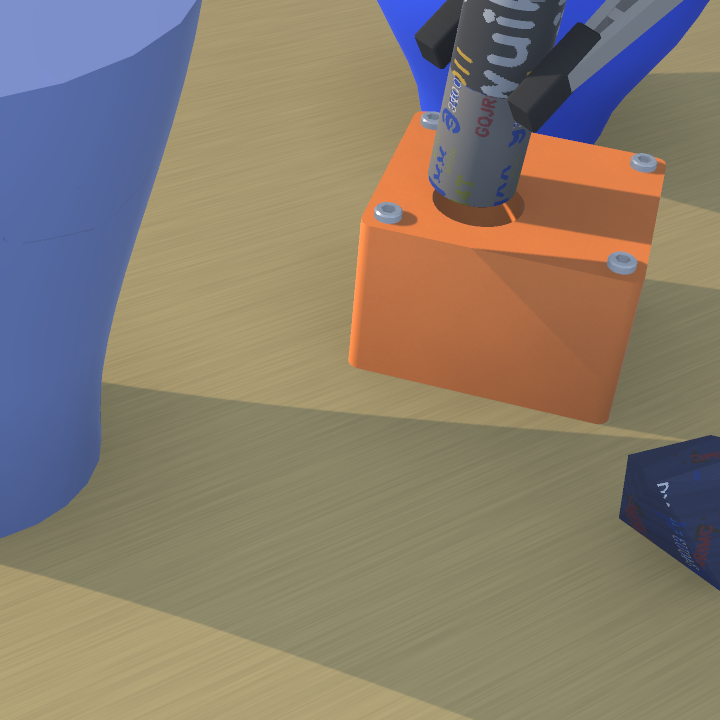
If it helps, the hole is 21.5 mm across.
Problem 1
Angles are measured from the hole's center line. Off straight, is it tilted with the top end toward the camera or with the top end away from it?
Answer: Top toward

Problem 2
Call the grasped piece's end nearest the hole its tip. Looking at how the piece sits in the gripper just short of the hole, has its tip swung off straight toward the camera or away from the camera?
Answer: Its tip has swung 3° away from the camera.

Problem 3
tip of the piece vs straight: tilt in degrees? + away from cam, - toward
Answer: +3°

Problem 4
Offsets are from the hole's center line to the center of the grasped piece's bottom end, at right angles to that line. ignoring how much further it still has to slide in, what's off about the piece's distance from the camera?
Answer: it's too far

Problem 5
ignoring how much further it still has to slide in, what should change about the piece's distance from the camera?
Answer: make it closer

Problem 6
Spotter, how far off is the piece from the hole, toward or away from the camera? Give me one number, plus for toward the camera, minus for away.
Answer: -4 mm

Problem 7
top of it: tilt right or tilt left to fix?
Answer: left

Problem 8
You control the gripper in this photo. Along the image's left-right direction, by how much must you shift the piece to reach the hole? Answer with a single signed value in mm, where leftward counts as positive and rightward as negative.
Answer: -2 mm

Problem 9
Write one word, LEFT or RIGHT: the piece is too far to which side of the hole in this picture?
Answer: LEFT

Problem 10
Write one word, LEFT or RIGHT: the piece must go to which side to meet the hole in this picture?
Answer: RIGHT
